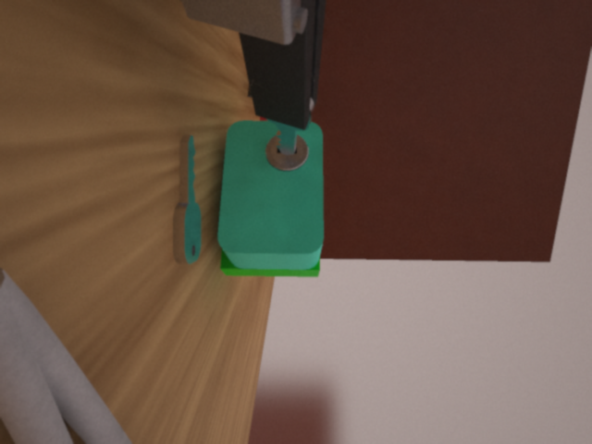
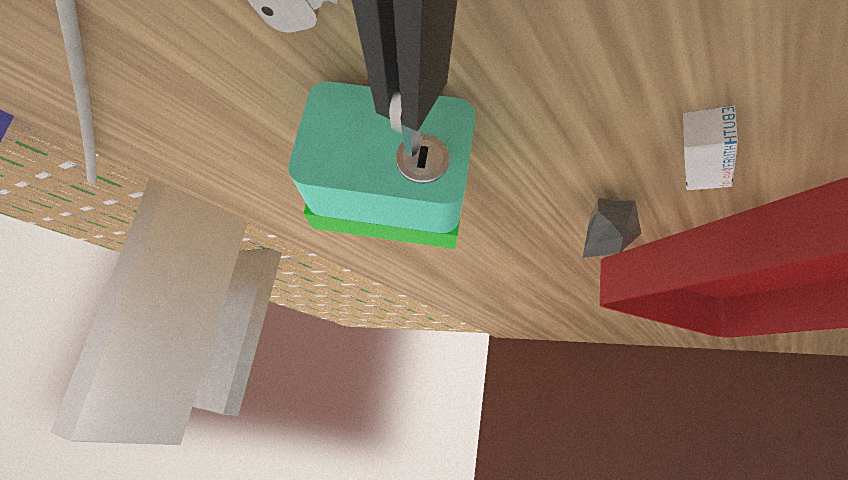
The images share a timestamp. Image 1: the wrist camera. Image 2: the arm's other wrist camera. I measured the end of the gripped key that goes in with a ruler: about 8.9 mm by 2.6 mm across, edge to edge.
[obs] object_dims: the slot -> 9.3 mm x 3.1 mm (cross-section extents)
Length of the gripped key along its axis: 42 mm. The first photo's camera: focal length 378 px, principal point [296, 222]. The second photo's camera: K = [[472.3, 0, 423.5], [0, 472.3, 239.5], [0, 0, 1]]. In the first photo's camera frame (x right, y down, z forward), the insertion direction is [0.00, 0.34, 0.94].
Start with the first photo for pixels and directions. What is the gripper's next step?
Swing the gripped key's back end 2° to the left, pivoting on its tip. Roll it 19° anticlockwise, as seen from its back end. Move the gripped key 0.7 mm to the right and 2.9 mm further from the camera. Then guide it straight in.
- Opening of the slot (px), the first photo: [286, 150]
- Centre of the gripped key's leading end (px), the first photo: [285, 152]
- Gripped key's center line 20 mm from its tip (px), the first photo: [285, 126]
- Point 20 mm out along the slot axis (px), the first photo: [285, 125]
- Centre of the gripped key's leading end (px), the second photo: [414, 149]
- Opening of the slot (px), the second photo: [422, 157]
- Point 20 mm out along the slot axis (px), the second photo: [422, 126]
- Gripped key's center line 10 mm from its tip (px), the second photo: [414, 135]
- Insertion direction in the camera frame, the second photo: [0.00, 0.34, 0.94]
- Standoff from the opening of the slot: 3.6 mm
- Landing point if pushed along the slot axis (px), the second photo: [415, 154]
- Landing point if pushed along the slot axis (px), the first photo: [285, 156]
